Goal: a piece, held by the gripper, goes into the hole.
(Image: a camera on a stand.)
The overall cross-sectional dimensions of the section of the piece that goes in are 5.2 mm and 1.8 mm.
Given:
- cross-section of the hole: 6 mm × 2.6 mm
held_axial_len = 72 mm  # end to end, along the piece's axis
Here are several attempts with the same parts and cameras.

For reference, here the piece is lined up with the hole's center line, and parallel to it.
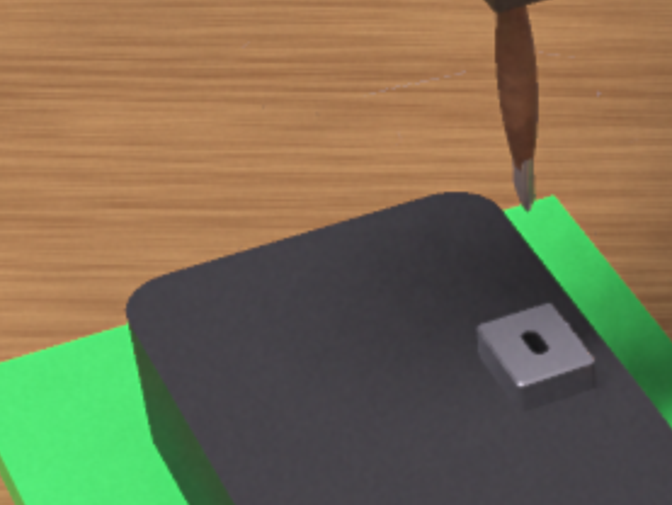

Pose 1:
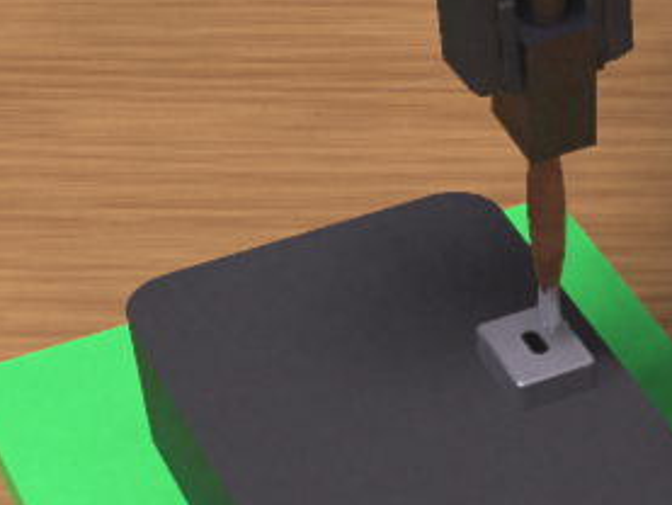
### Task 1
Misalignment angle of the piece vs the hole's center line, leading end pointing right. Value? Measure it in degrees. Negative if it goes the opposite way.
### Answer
-1.4

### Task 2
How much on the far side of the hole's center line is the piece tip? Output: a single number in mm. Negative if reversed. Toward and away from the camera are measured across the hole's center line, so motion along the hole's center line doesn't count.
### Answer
1.1

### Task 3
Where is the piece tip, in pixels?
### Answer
(549, 326)

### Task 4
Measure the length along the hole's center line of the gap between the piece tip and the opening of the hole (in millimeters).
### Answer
2.1 mm

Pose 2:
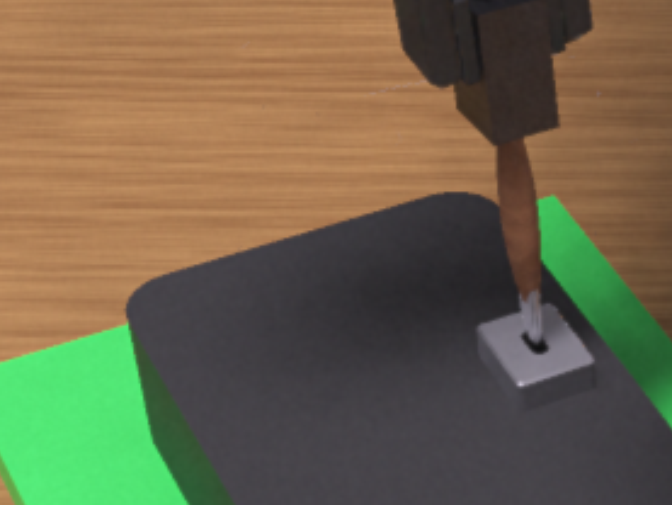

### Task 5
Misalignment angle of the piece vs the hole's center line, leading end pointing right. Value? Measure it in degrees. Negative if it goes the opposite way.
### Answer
2.6

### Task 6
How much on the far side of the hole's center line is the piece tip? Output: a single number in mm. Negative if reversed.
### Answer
-0.1

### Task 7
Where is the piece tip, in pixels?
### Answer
(534, 340)

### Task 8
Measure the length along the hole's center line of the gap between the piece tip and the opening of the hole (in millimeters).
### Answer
0.5 mm

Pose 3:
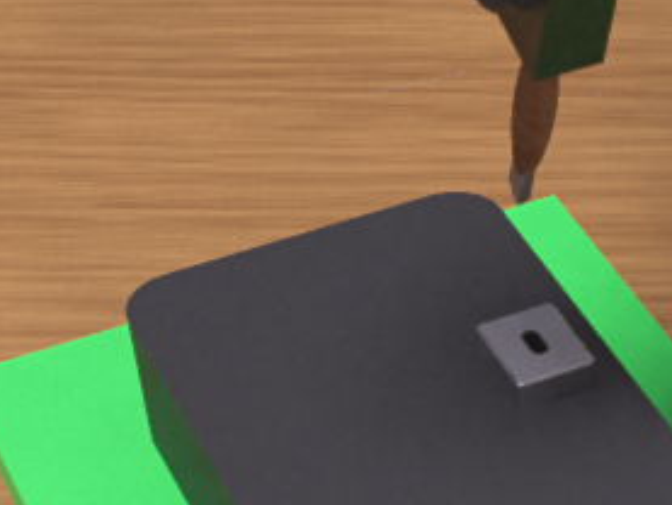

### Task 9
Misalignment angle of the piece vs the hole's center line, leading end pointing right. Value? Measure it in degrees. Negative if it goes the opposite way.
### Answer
-8.5

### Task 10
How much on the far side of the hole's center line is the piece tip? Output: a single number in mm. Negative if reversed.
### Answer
-0.4

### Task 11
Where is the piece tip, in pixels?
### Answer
(517, 199)

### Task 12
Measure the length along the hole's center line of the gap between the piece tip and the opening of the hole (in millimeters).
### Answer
27.5 mm
